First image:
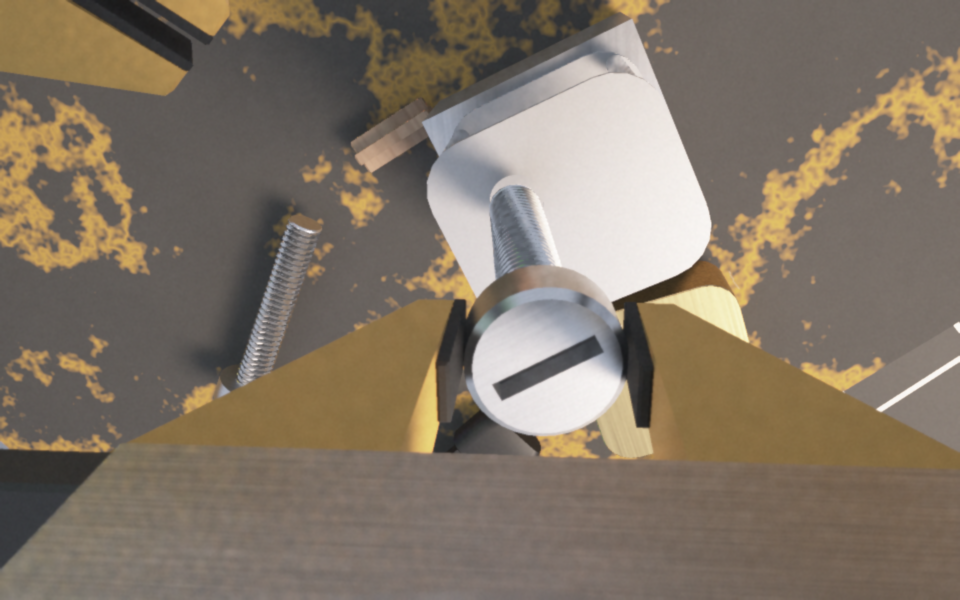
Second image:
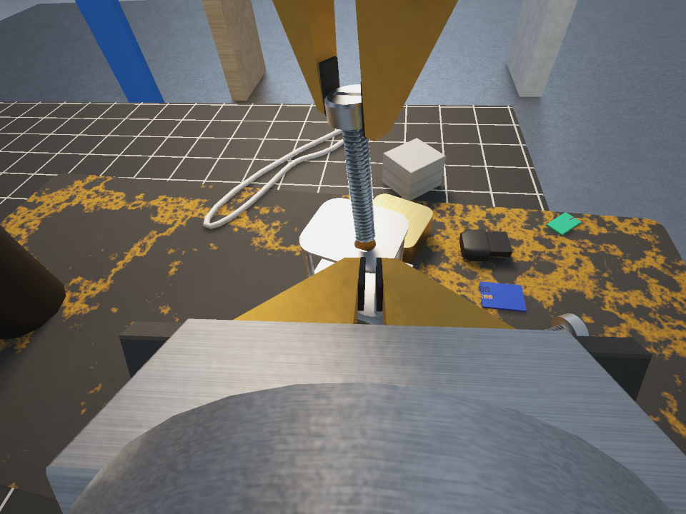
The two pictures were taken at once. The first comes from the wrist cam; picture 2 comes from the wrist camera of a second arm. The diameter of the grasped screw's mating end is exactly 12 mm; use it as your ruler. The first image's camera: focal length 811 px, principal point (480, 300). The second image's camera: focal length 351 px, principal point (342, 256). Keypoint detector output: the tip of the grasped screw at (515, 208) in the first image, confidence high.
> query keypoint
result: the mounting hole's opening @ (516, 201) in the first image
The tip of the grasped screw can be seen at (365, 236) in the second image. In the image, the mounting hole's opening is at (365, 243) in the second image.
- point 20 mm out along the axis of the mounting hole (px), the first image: (513, 226)
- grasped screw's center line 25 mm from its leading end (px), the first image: (522, 244)
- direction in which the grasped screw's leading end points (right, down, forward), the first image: [-0.02, -0.38, 0.92]
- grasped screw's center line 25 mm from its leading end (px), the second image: (361, 199)
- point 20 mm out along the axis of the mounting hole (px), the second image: (364, 218)
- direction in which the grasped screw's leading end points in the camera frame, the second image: [0.12, 0.70, 0.70]
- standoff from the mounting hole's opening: 6.2 mm
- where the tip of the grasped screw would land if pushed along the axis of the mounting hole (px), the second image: (365, 243)
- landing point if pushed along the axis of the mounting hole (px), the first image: (516, 201)
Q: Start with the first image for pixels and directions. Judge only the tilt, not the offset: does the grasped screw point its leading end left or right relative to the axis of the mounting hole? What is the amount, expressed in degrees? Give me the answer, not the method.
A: 6° left
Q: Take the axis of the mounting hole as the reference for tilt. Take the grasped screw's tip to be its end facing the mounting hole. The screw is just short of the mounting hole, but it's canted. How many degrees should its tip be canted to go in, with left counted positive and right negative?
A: -6°
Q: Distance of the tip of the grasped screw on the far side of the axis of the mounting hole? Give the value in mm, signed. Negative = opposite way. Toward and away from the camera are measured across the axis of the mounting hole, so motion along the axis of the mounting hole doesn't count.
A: 0.1
